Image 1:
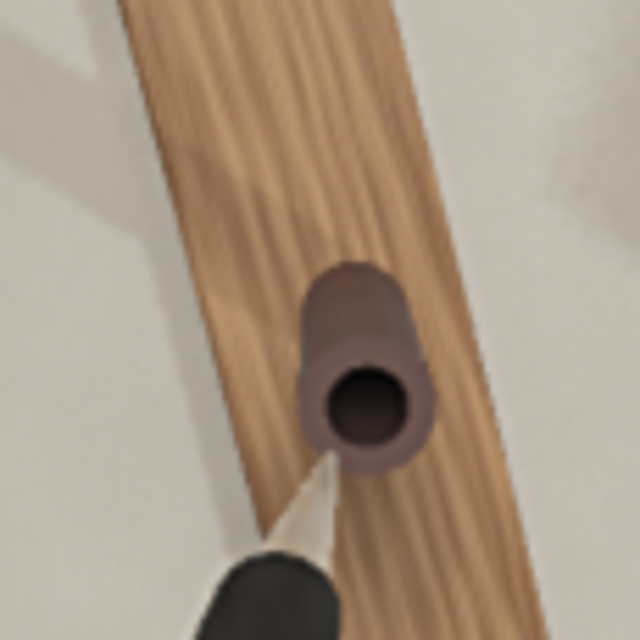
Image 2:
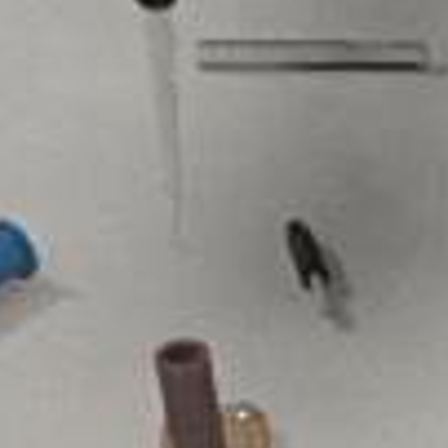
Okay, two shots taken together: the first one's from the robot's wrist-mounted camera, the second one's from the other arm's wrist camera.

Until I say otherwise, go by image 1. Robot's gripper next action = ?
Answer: Swing the gripped pipette's back end 4° right, pivoting on its tip. Move the gripped pipette 3 mm right. Then push it straight in.
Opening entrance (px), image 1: (367, 407)
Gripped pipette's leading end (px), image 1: (330, 458)
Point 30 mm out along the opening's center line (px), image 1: (377, 479)
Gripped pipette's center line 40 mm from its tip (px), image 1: (286, 587)
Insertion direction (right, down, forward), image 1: [0.02, -0.28, 0.96]
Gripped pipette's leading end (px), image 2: (180, 254)
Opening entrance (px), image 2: (181, 354)
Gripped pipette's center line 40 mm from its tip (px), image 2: (159, 39)
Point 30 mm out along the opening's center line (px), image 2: (156, 214)
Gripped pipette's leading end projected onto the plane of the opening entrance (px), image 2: (197, 354)
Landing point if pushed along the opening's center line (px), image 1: (328, 407)
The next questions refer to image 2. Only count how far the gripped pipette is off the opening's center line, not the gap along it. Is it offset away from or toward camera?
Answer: Toward
